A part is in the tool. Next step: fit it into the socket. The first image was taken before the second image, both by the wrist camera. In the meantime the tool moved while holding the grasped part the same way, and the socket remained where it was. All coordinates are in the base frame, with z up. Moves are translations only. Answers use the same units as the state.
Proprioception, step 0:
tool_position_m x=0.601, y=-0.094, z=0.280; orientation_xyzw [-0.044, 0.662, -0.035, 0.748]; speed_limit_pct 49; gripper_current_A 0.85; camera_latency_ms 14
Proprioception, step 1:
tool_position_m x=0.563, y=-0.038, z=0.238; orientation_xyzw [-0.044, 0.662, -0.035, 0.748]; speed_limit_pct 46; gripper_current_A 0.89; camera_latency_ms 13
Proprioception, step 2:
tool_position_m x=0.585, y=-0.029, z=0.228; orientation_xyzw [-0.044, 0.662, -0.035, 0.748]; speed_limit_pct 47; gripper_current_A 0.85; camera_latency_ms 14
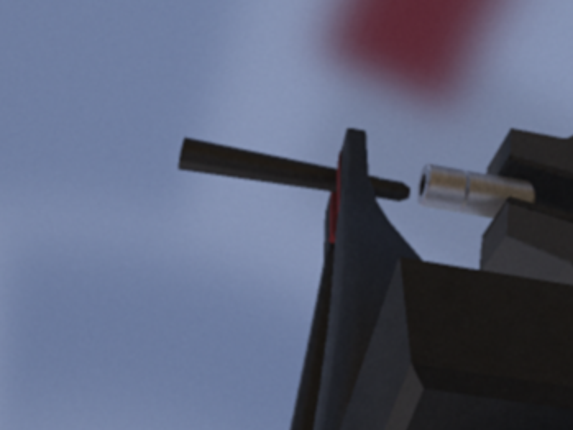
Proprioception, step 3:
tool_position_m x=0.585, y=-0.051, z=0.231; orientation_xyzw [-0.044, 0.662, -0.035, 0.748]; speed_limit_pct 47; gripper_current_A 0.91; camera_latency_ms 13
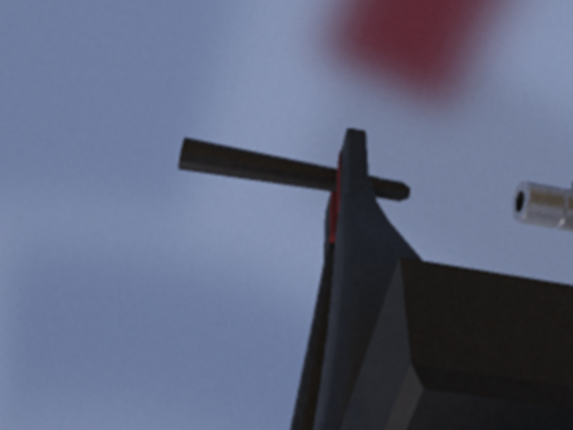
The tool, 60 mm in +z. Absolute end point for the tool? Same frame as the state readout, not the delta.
x=0.585, y=-0.051, z=0.291
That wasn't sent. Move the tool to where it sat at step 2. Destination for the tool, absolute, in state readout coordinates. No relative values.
x=0.585, y=-0.029, z=0.228
